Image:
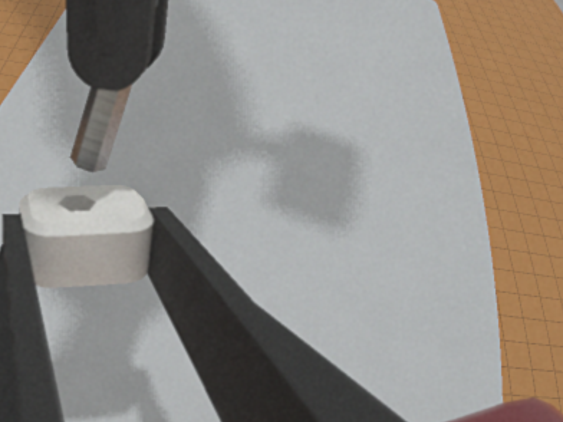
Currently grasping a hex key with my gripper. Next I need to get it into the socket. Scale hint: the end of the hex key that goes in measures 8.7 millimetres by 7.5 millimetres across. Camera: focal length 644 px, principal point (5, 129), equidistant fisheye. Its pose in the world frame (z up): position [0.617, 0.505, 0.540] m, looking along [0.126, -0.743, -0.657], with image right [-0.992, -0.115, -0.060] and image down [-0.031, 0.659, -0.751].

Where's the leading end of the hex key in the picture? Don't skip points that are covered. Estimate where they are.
(87, 165)
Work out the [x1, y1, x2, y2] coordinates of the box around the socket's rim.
[58, 195, 95, 211]
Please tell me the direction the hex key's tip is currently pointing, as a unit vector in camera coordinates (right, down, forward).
[-0.23, 0.91, 0.34]
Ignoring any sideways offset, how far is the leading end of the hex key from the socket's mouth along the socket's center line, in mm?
10 mm
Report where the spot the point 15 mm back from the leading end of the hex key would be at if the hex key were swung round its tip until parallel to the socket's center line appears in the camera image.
(89, 103)
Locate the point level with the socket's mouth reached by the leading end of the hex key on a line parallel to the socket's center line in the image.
(85, 202)
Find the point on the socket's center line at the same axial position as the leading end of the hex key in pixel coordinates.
(78, 165)
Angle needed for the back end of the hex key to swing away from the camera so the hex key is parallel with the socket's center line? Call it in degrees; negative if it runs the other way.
-2.7
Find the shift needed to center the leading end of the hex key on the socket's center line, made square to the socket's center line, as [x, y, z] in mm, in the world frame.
[1.9, 0.3, 0.1]
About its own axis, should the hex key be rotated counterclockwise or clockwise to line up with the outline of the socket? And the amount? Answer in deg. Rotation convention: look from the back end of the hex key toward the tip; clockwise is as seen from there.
Counterclockwise, 20.8 degrees
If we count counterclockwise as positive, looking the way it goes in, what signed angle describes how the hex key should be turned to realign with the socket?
20.8°
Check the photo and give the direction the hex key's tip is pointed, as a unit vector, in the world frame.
[0.25, 0.37, -0.89]
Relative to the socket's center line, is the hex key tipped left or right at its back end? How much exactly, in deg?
Right, 14.1 degrees
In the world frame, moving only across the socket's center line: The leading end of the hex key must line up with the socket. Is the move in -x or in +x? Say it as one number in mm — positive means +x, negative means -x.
+2
